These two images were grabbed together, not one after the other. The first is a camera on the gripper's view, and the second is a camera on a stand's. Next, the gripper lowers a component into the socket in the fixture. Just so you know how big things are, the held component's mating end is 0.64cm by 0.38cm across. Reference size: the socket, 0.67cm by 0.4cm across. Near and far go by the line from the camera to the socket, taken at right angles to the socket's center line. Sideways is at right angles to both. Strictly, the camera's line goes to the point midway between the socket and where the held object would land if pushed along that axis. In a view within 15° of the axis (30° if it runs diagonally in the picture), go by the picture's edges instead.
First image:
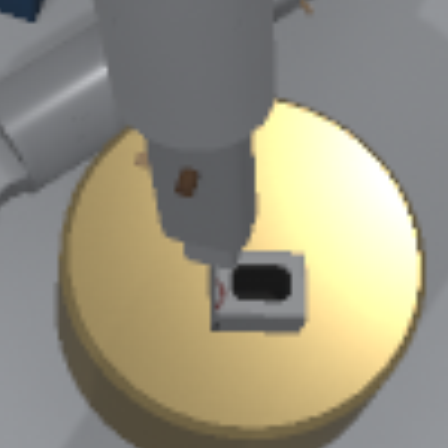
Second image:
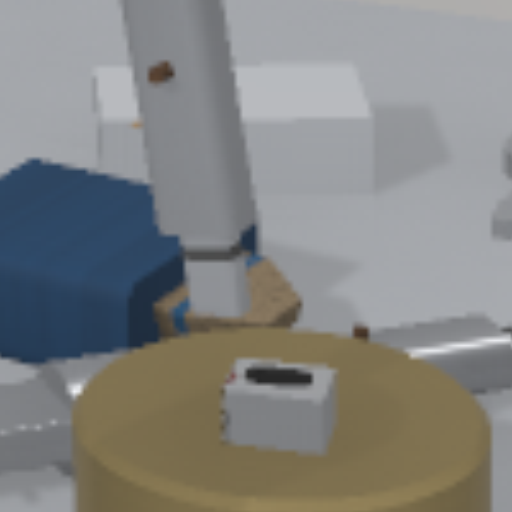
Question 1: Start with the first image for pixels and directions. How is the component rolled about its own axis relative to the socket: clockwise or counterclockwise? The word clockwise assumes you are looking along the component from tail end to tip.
Clockwise

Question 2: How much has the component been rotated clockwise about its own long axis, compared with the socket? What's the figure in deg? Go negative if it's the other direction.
16

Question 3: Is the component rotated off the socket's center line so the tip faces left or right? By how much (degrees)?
Right, 10°

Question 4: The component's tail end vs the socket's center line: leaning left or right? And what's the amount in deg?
Left, 10°
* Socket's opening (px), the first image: (261, 282)
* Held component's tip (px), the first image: (212, 251)
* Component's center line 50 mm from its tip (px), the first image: (186, 34)
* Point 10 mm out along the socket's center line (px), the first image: (273, 255)
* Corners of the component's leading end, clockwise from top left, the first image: (190, 231), (243, 243), (235, 272), (182, 260)
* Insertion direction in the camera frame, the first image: [-0.02, 0.35, 0.94]
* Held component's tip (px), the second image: (221, 310)
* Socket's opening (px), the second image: (278, 376)
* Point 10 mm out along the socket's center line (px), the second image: (277, 291)
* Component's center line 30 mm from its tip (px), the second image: (179, 49)
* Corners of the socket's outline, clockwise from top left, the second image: (251, 365), (312, 372), (306, 387), (245, 380)
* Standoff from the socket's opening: 6.4 mm
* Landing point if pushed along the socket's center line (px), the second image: (222, 364)
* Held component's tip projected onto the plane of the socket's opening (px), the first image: (207, 269)

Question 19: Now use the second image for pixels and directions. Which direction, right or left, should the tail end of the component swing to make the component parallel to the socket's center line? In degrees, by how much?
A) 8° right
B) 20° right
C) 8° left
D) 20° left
A

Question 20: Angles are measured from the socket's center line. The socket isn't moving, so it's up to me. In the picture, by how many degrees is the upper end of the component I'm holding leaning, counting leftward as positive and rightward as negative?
8°

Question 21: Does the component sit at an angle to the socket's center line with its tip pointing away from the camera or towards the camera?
Towards

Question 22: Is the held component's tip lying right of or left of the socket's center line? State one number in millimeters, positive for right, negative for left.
-6.1

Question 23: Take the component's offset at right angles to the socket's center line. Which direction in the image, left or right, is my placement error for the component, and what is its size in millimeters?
Left, 6.1 mm
